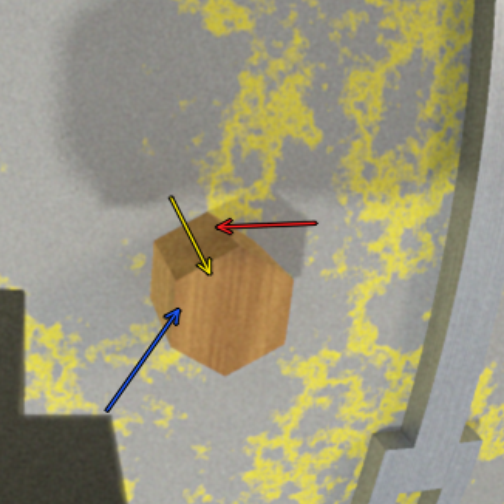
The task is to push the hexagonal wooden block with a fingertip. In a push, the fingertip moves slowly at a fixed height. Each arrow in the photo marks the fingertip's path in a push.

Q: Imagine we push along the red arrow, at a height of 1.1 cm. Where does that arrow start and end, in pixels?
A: From (315, 223) to (218, 227)

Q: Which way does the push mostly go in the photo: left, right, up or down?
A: left

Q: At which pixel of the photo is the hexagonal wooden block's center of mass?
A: (216, 289)

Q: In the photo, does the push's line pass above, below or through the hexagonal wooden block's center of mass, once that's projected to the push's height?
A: Above it

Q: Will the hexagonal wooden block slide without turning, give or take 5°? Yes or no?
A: No
